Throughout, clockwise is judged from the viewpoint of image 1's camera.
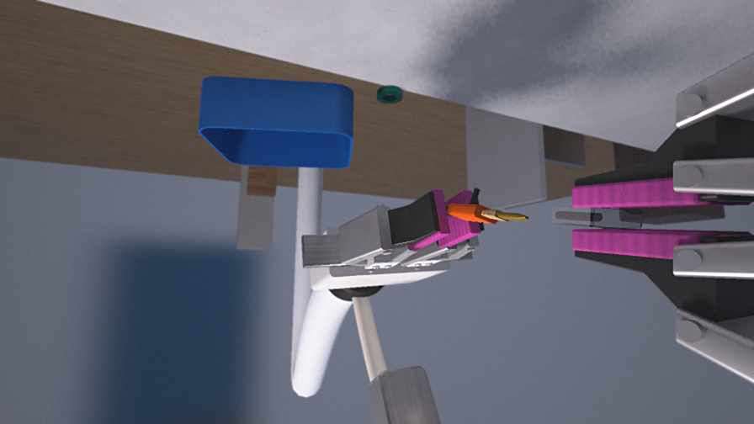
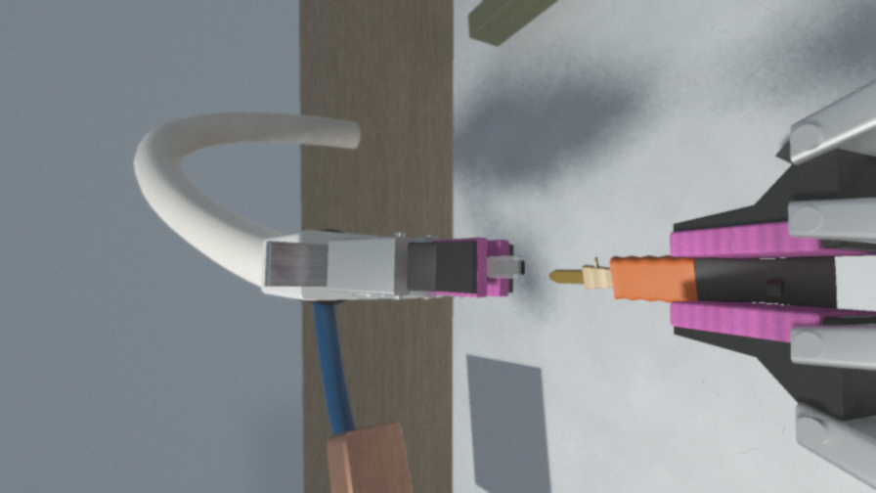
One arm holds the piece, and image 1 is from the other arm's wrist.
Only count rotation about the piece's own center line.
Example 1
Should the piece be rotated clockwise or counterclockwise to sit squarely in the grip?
counterclockwise
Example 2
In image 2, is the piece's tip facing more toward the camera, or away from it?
away
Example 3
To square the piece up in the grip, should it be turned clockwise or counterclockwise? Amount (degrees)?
counterclockwise, 17 degrees
